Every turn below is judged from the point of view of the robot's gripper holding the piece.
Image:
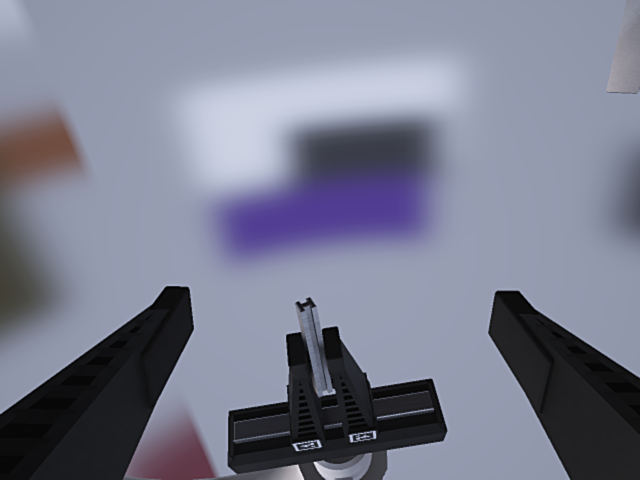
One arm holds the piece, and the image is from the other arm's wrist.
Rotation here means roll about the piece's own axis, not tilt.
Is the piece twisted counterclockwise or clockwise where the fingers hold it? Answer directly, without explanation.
clockwise

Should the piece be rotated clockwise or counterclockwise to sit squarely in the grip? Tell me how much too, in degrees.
18° counterclockwise
